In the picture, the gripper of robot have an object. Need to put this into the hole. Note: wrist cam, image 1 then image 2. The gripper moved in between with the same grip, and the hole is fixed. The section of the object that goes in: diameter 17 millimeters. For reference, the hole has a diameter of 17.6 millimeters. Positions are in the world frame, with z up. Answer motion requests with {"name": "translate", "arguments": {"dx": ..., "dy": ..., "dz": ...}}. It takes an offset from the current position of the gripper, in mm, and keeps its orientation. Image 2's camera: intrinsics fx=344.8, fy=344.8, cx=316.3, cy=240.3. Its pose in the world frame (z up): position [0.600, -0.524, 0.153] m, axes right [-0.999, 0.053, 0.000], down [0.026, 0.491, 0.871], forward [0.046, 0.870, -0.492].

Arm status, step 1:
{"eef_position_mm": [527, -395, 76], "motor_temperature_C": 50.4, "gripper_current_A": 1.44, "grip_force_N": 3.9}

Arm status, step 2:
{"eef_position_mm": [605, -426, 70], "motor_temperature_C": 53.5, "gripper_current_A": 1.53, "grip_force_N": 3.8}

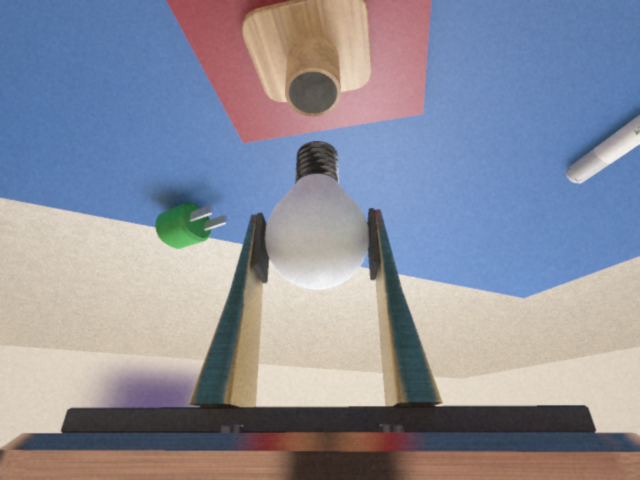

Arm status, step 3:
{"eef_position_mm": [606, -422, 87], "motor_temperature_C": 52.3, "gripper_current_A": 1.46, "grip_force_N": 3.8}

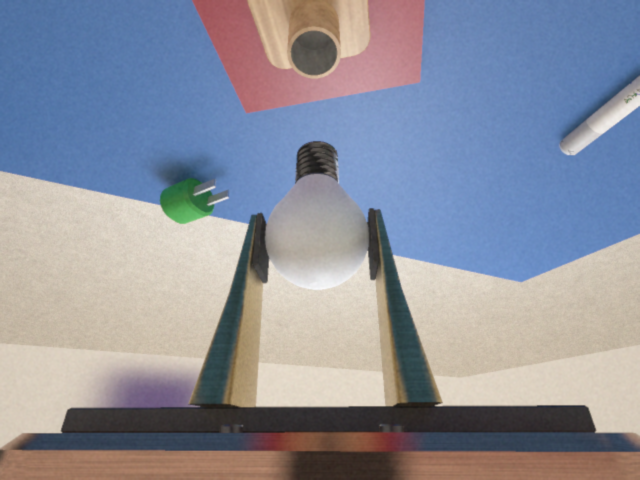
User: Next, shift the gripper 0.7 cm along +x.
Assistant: {"name": "translate", "arguments": {"dx": 7, "dy": 0, "dz": 0}}

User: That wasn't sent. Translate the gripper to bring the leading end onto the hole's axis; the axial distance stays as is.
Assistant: {"name": "translate", "arguments": {"dx": 0, "dy": -25, "dz": 0}}

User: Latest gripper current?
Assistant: 1.46 A
